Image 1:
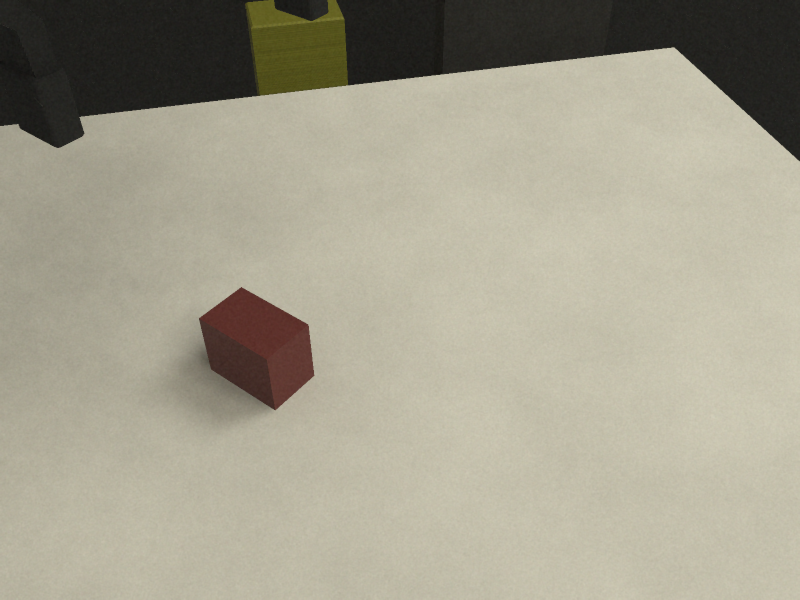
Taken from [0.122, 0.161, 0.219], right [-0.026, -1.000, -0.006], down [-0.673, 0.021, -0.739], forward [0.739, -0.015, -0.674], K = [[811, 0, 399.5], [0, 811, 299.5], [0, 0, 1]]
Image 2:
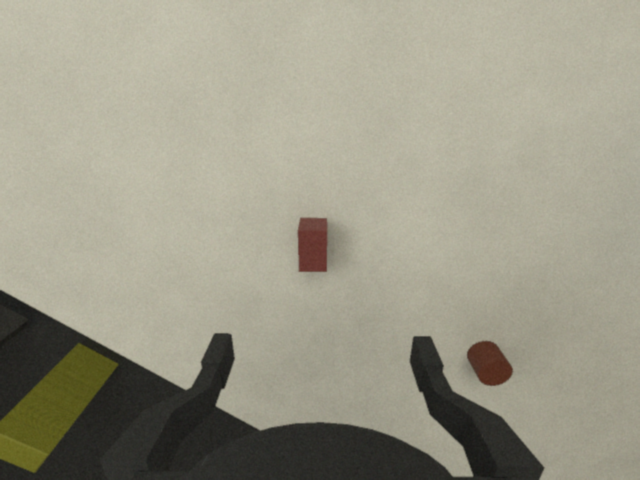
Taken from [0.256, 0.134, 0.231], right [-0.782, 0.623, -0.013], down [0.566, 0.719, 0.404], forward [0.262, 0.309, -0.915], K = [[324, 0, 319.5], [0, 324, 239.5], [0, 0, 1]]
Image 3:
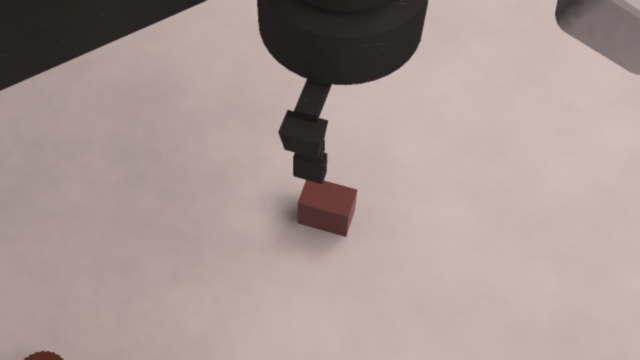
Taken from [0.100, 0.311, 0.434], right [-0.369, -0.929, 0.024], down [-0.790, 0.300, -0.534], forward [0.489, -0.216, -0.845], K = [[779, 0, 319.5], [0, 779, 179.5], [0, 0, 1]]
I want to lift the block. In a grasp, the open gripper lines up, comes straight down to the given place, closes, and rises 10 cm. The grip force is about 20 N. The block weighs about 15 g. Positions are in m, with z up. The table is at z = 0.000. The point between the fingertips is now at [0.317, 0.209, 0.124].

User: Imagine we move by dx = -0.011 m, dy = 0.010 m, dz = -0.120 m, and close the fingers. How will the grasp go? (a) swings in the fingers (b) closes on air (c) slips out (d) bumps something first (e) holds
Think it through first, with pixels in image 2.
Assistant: Open fingertips: [293, 237] and [391, 238]
Their height above the table: 0.004 m
Way in: clear.
The fingers overlap it by 0.022 m from their tips.
Width at the pads: 0.020 m
Once gripped, the pads press on it head-on.
Weight: about 15 g
Center of mass: [313, 244], 0.001 m horizontally from the middle of where it's gripped
The pads can hold that.
Answer: e

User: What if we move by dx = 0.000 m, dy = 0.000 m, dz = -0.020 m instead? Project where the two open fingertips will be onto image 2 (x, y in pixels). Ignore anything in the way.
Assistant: [244, 317] and [400, 319]

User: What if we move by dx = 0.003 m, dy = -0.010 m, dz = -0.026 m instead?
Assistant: [228, 299] and [381, 301]
